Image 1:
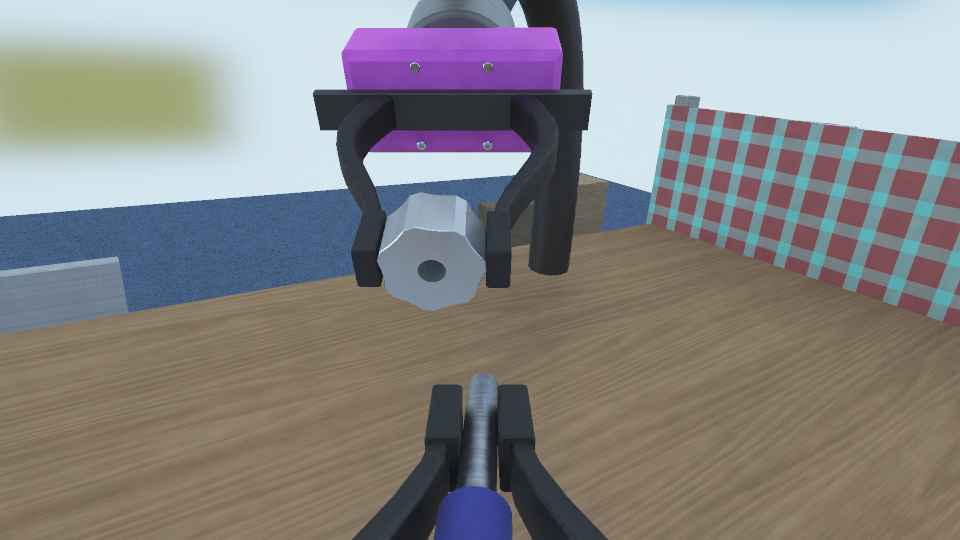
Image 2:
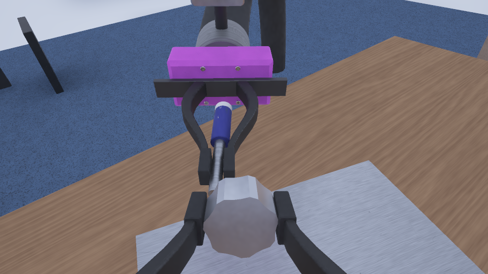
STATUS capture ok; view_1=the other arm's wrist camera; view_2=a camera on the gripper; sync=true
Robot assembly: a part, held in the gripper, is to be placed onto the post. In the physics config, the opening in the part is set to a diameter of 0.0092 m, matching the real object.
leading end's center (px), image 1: [431, 271]
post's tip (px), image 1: [483, 386]
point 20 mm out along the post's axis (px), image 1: [485, 354]
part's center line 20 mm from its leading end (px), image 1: [435, 235]
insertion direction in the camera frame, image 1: [-0.04, 0.33, -0.94]
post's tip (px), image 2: [214, 194]
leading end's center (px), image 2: [240, 203]
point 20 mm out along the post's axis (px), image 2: [211, 220]
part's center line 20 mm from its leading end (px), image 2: [241, 228]
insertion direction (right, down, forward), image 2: [0.01, -0.66, 0.75]
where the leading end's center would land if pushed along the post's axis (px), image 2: [241, 167]
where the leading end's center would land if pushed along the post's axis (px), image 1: [420, 302]
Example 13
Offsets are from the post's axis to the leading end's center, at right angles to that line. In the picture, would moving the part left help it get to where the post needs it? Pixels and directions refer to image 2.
Yes
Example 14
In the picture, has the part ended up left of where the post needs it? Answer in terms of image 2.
No
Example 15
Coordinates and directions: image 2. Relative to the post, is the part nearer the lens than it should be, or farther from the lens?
Nearer
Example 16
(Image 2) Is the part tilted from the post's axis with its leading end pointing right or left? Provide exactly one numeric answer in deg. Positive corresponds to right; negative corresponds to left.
-1
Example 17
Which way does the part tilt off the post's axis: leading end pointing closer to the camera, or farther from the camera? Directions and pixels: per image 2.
farther
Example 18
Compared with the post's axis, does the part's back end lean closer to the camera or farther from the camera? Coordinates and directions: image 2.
closer
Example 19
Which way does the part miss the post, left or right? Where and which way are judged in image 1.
left
